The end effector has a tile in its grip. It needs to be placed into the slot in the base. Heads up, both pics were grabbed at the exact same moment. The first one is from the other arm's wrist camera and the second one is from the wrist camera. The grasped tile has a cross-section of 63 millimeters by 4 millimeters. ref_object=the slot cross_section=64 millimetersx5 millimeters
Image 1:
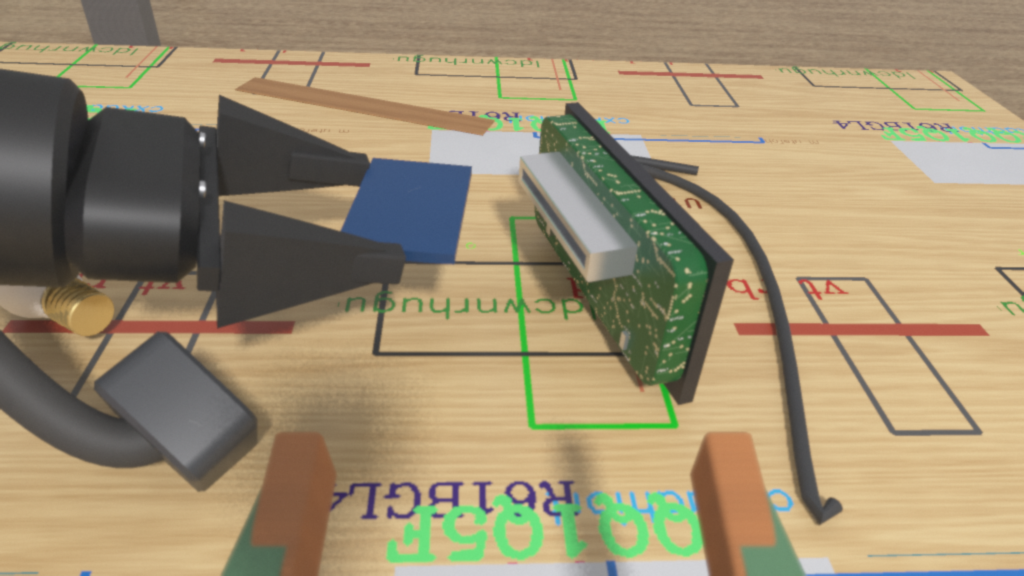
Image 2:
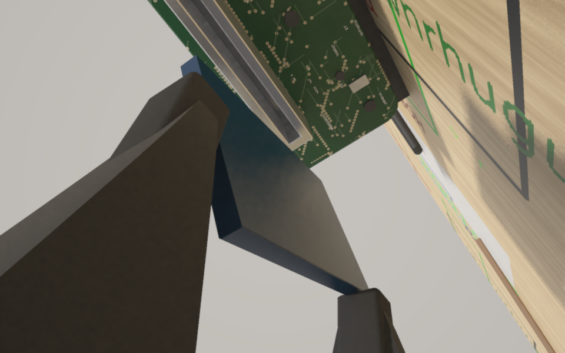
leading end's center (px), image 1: [464, 211]
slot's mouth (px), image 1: [550, 213]
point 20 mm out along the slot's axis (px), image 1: [498, 220]
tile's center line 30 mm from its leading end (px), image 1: [382, 203]
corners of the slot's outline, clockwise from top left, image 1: [521, 167], [585, 256], [584, 268], [521, 178]
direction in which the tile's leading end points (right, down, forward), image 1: [1.00, 0.08, 0.01]
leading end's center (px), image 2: [267, 136]
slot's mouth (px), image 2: [240, 68]
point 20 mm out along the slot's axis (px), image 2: [242, 93]
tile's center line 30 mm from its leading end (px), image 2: [304, 234]
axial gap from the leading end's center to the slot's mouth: 30 mm
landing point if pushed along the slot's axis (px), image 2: [260, 92]
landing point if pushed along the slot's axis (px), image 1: [540, 201]

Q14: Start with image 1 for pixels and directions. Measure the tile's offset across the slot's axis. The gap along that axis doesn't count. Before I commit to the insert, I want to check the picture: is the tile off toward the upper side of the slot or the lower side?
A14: It's off toward the upper side in the picture.

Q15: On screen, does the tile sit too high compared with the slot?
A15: Yes

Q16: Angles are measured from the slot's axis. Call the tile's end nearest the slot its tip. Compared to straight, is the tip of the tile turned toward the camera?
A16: Yes

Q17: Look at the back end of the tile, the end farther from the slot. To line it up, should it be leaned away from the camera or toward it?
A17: Toward it

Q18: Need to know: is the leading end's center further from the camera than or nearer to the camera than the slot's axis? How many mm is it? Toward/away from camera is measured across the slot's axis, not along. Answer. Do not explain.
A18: further, 9 mm

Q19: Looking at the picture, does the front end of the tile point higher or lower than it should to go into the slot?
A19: lower
